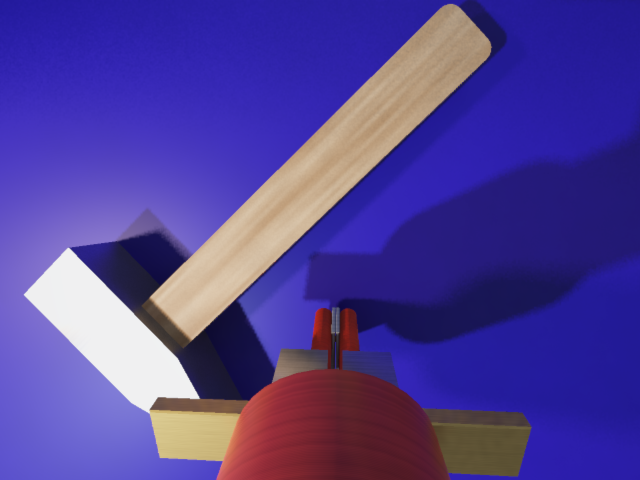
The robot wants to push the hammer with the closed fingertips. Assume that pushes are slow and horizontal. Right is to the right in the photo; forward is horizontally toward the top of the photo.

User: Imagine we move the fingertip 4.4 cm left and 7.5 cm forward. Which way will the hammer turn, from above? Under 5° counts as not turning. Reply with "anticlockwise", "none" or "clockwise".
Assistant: anticlockwise
